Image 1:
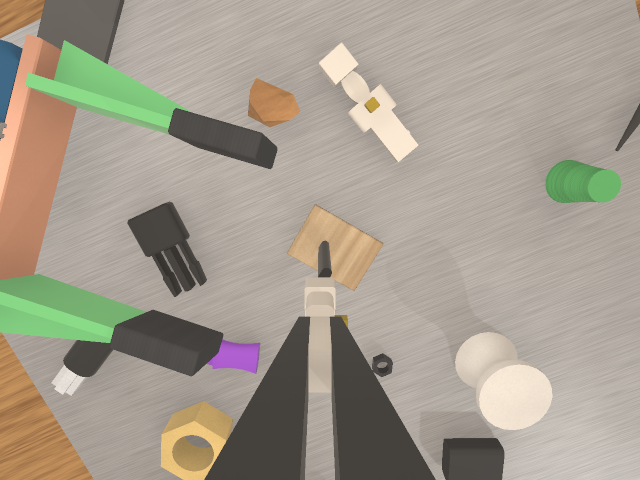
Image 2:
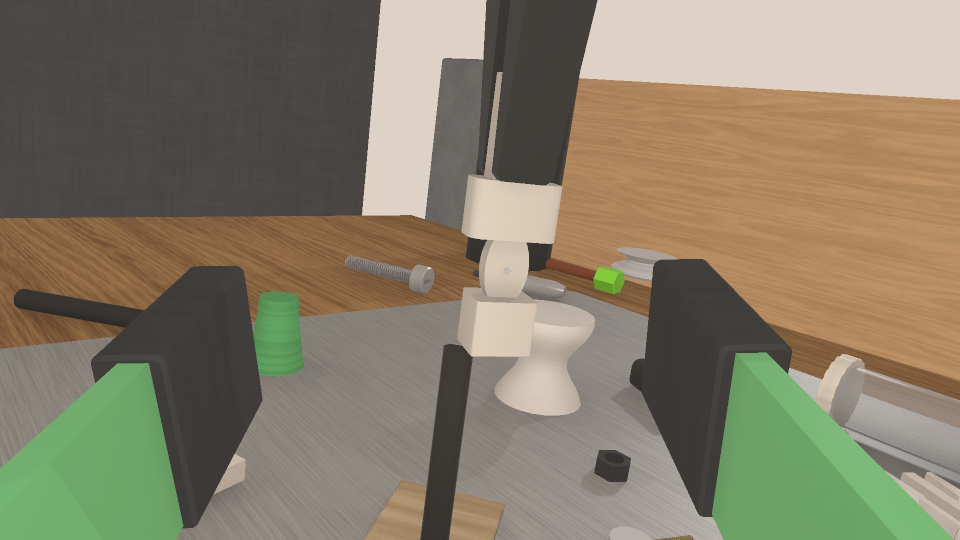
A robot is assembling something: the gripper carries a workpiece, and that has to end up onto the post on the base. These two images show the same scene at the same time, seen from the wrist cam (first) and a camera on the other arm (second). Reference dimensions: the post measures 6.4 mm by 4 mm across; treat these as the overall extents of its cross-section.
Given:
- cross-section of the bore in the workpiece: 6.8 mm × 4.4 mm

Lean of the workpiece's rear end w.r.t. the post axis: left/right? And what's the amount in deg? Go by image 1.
0°
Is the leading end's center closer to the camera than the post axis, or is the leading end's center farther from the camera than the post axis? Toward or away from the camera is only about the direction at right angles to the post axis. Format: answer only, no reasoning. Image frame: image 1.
farther
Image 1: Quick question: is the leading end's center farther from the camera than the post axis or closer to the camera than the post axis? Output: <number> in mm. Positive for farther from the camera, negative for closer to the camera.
6.8
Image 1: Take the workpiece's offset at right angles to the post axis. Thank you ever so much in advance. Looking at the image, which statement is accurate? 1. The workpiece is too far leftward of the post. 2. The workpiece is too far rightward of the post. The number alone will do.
1
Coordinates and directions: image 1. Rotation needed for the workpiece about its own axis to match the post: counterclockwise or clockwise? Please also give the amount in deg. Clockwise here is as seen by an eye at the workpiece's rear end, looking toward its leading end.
30° clockwise
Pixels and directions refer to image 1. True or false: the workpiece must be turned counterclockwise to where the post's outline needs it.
False
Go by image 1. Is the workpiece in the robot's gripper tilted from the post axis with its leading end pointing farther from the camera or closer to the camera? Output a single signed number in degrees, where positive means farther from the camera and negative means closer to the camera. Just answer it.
0
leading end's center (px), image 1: (320, 293)
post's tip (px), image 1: (324, 275)
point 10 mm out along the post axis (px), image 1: (325, 284)
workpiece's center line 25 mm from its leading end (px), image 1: (320, 320)
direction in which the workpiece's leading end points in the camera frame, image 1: [0.00, -0.21, 0.98]
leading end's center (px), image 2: (492, 348)
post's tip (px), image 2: (458, 348)
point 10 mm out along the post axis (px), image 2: (464, 302)
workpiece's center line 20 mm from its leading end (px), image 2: (505, 254)
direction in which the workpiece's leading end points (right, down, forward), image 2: [-0.13, 0.97, 0.22]
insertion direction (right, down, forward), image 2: [-0.13, 0.97, 0.22]
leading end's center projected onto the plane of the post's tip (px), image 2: (492, 351)
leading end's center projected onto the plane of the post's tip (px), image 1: (320, 293)
